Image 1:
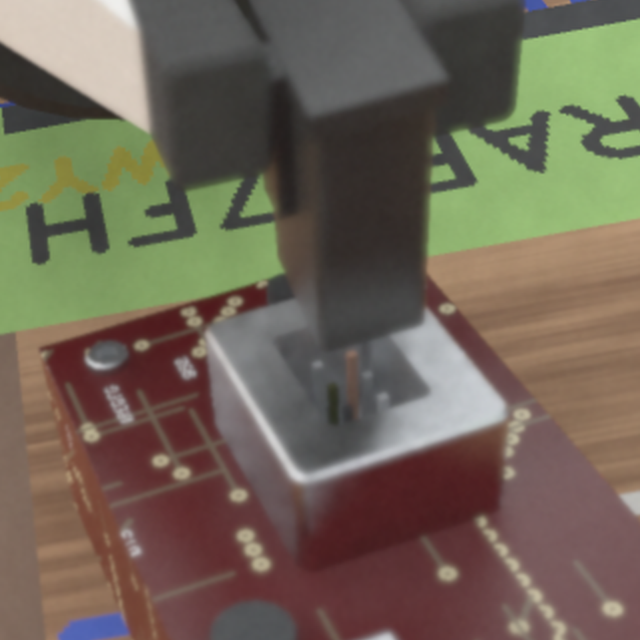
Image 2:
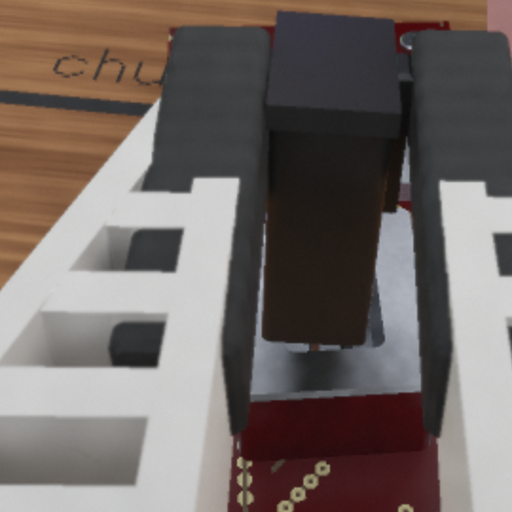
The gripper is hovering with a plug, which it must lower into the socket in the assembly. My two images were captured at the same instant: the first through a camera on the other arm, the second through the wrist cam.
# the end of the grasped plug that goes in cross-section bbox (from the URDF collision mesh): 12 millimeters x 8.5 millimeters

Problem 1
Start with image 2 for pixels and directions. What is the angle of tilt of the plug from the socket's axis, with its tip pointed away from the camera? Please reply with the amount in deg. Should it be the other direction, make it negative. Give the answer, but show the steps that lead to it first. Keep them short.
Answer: If it were straight, the plug would be seen about 38° from end-on
It's seen about 47° from end-on
Its tail end leans 47 - 38 = 9° farther from the camera, so its tip points closer to the camera
So: -9

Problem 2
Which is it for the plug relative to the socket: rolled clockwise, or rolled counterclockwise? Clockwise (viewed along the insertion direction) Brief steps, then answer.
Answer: Across its tip, its midline runs from (265, 292) to (365, 298)
Matched to the socket, that would run from (265, 295) to (365, 295)
So it's rolled about 5° clockwise
So: clockwise

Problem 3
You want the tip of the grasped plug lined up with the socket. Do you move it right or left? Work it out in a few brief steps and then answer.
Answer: Tip at (315, 295), socket at (330, 293)
Gap along the axis ≈ 4.5 mm
Pushed straight in, it lands at (314, 327)
Its miss has a component of 14.8 px left
Scale that way ≈ 11.22 px/mm
Offset = 14.8 / 11.22 = 1.3 mm
So: right

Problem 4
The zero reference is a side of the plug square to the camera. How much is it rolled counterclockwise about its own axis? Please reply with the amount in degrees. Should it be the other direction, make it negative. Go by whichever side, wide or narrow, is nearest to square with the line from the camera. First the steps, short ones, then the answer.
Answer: Across its tip, its midline runs from (265, 292) to (365, 298)
Square to the camera, that would run from (265, 291) to (365, 299)
So it's rolled about 2° counterclockwise
So: 2

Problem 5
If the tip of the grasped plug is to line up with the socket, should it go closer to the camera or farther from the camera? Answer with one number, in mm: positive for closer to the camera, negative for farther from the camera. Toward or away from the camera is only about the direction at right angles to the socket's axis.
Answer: -3.8
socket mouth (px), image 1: (349, 365)
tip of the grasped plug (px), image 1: (349, 289)
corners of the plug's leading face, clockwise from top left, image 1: (275, 253), (375, 225), (427, 327), (321, 356)
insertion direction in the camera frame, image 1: [0.13, 0.69, 0.71]
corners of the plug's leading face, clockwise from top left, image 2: (269, 246), (364, 252), (366, 349), (260, 344)
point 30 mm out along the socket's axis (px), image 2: (339, 25)
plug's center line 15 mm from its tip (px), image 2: (327, 150)
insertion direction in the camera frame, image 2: [-0.04, 0.71, 0.70]
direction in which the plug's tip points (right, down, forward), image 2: [-0.09, 0.81, 0.58]
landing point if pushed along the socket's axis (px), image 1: (350, 334)
